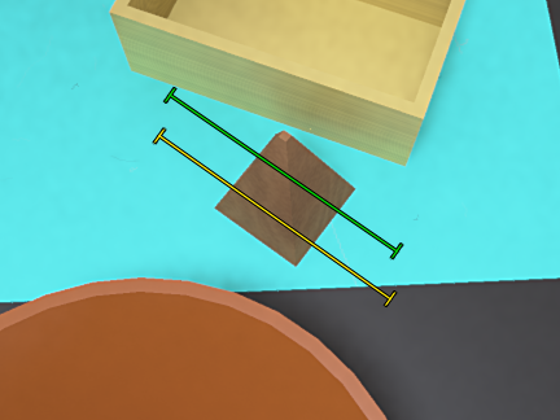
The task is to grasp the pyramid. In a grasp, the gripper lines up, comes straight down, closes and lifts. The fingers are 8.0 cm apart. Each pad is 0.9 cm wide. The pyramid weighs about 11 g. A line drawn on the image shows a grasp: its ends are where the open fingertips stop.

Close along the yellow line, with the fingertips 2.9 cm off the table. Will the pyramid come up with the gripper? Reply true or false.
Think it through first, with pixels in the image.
Open fingertips: [159, 135] and [390, 298]
Way in: clear.
Between the pads: nothing. They close 0.4 cm to the side of it.
Answer: false
